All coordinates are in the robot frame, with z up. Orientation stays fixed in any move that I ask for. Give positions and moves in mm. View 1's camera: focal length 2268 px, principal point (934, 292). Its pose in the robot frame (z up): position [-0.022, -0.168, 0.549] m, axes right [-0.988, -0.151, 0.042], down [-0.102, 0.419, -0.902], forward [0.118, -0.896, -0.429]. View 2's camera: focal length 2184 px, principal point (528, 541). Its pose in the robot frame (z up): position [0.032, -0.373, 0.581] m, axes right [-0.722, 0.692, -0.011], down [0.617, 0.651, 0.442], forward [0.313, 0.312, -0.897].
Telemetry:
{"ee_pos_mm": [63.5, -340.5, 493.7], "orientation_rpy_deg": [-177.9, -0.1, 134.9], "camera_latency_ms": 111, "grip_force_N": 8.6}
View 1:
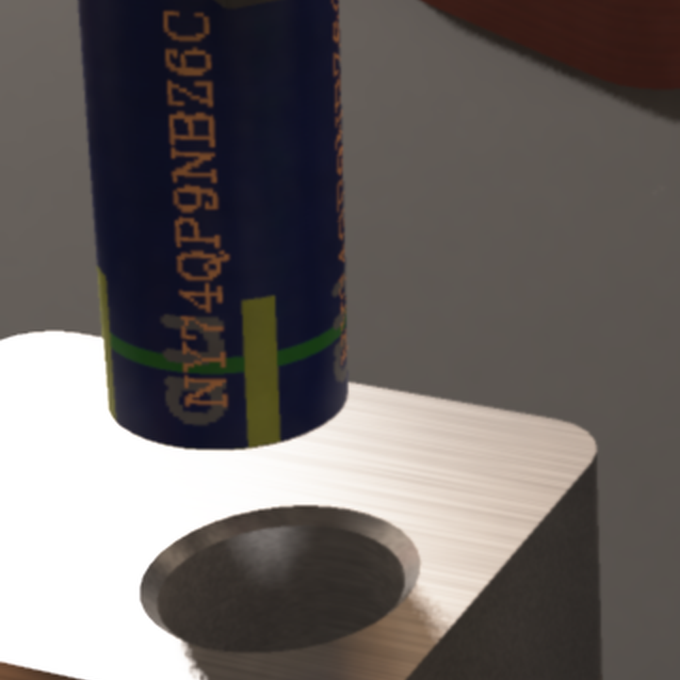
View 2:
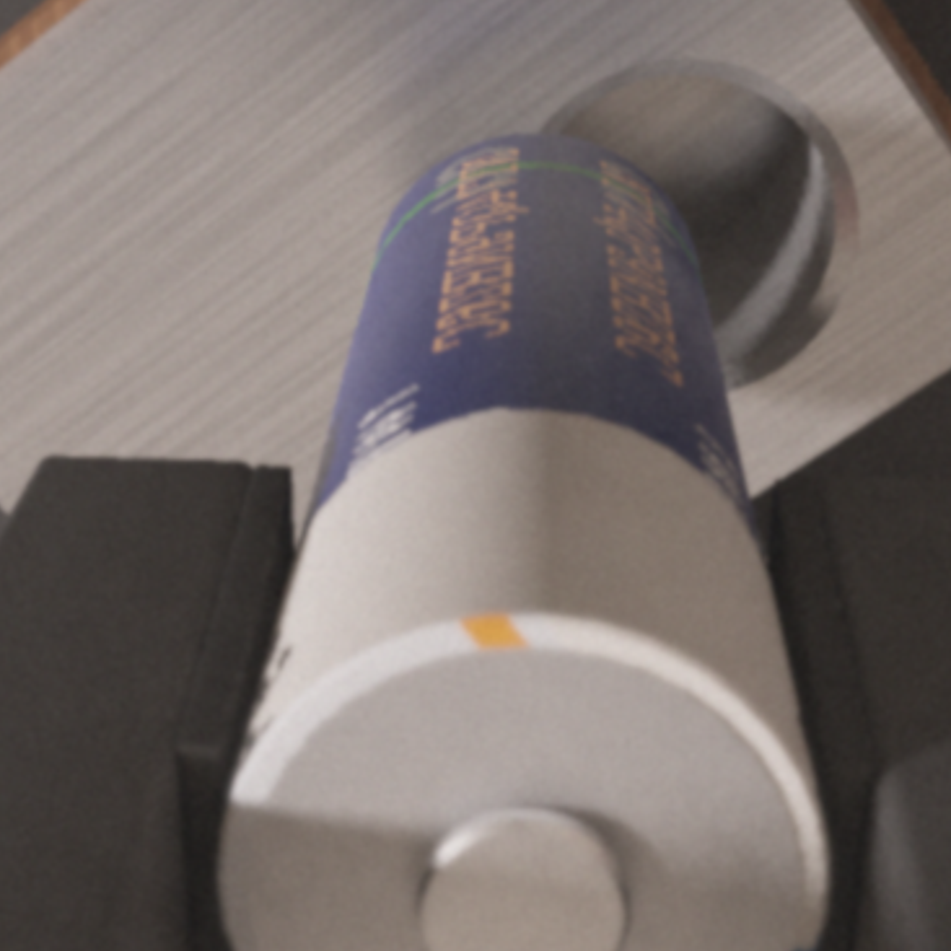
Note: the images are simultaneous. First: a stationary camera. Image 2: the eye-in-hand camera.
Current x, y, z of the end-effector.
[63.5, -340.5, 493.7]
